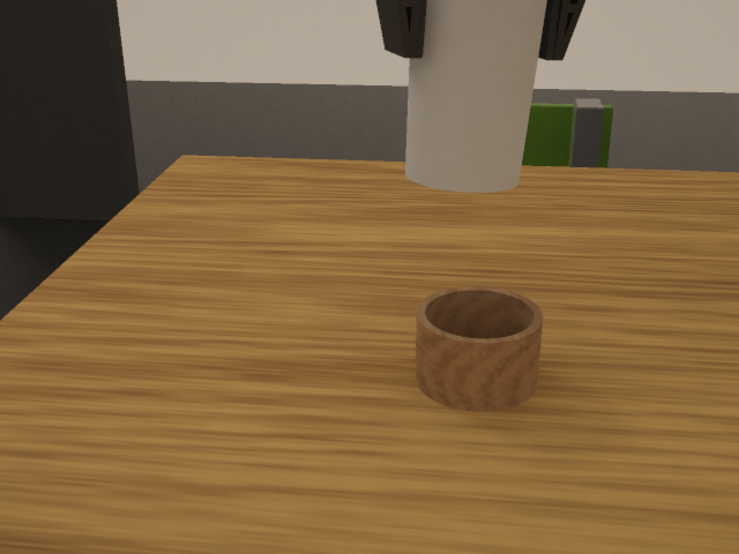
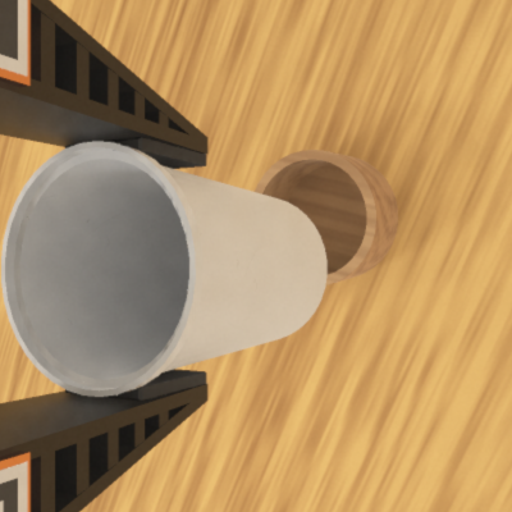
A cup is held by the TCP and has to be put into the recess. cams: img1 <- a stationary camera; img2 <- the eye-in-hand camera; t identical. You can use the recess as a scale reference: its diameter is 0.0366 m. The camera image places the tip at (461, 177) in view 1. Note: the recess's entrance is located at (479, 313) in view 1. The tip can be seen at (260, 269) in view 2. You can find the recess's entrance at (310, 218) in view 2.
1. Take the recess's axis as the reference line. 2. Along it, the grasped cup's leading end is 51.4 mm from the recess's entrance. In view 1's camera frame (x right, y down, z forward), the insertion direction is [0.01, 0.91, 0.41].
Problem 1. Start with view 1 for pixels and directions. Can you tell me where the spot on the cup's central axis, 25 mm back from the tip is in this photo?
(469, 94)

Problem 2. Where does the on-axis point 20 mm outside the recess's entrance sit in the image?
(481, 258)

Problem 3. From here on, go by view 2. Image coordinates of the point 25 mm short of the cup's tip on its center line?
(202, 269)

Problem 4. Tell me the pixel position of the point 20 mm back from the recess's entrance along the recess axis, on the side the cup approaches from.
(283, 219)

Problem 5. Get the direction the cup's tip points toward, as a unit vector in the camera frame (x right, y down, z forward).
[0.47, 0.00, 0.88]

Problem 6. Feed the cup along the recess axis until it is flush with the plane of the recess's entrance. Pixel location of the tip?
(334, 255)

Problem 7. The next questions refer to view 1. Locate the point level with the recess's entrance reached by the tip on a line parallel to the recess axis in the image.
(456, 328)

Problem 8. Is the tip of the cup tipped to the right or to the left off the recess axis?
left

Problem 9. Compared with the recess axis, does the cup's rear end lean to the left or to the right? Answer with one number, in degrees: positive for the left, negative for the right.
-3.3

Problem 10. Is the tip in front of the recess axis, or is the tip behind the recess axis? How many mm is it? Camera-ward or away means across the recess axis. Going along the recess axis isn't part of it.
11.8 mm in front

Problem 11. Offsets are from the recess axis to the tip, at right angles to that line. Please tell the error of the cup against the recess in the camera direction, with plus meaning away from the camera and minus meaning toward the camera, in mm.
-11.8 mm

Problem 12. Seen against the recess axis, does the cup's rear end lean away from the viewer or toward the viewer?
away

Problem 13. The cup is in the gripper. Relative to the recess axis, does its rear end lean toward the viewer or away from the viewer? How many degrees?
4.1° away

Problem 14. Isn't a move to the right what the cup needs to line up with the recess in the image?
Yes

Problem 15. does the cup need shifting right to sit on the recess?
yes

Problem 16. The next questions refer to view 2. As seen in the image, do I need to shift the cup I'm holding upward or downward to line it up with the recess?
upward
